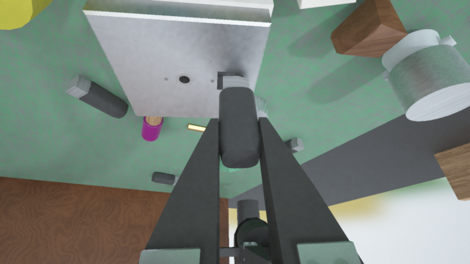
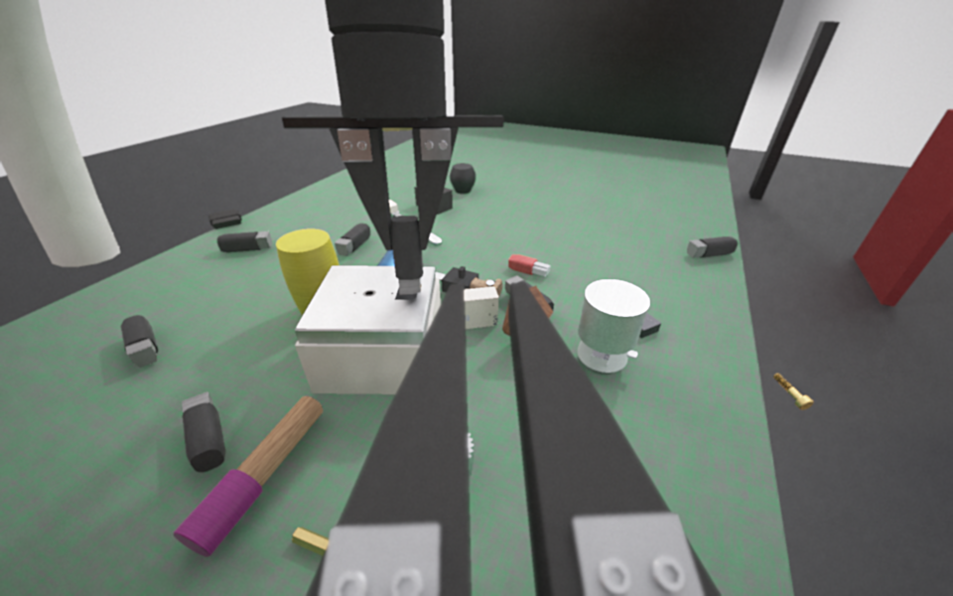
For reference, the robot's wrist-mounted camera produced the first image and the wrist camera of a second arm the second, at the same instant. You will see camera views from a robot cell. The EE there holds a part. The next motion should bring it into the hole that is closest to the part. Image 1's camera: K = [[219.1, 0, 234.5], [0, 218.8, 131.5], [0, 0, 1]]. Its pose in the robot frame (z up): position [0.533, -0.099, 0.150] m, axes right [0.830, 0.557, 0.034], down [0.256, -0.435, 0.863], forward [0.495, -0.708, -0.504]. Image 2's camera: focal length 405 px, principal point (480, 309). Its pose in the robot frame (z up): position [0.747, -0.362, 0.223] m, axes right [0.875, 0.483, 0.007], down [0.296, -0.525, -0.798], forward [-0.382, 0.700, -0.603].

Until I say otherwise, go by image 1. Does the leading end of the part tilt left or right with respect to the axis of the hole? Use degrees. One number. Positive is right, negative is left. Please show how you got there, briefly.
Leading end at (235, 86)
50 mm back along its center line: (240, 158)
If it were straight, that would be at (239, 165)
The difference has a component of 1.1 px right
At about 2.18 px/mm, that's 1.1 / 2.18 = 0.5 mm
Its tail end leans asin(0.5 / 50) = 1° that way, so its leading end points left
=> -1
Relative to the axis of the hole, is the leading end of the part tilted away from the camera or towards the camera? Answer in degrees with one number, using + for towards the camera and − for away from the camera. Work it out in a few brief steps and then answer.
Leading end at (235, 86)
50 mm back along its center line: (240, 158)
If it were straight, that would be at (239, 165)
The difference has a component of 6.6 px towards the camera
At about 0.84 px/mm, that's 6.6 / 0.84 = 7.9 mm
Its tail end leans asin(7.9 / 50) = 9° that way, so its leading end points away from the camera
=> -9
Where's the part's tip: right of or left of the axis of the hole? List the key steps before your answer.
Leading end at (235, 86), hole at (229, 81)
Gap along the axis ≈ 3.4 mm
Pushed straight in, it lands at (235, 81)
Its miss has a component of 5.5 px right
Scale that way ≈ 1.68 px/mm
Offset = 5.5 / 1.68 = 3.3 mm
=> right
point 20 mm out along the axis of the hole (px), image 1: (230, 108)
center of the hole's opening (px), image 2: (406, 293)
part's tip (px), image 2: (410, 289)
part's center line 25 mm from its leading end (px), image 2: (408, 256)
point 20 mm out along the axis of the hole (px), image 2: (403, 269)
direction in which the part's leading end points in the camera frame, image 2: [0.00, 0.88, 0.47]
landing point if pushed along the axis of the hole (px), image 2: (411, 293)
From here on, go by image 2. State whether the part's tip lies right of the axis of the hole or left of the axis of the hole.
right
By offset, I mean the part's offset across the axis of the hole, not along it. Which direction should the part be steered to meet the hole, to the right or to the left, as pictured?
It should be steered to the left.
